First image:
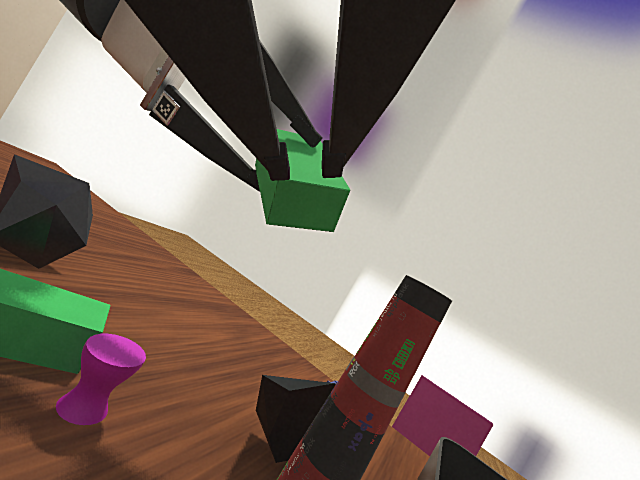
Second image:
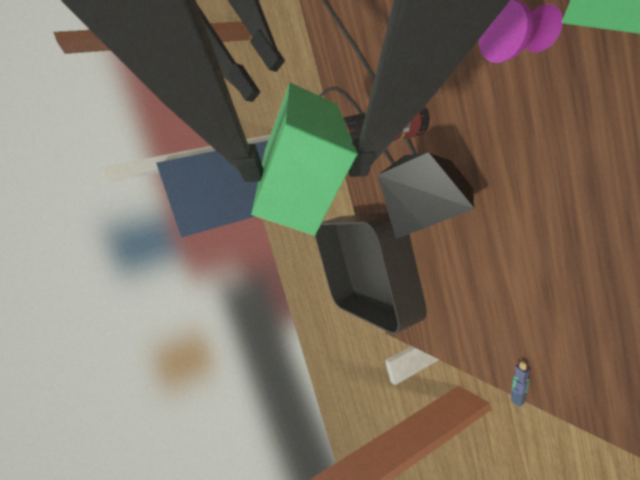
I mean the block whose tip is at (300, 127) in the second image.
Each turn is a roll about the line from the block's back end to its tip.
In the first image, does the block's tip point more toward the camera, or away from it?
Toward

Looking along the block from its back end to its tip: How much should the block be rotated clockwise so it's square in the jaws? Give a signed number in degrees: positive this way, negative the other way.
-25.4

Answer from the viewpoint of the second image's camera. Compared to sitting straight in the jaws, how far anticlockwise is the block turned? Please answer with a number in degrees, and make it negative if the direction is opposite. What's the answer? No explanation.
-25.4

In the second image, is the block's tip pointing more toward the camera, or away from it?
Away

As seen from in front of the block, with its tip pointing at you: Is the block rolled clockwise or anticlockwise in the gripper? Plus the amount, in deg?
Anticlockwise, 25.4°
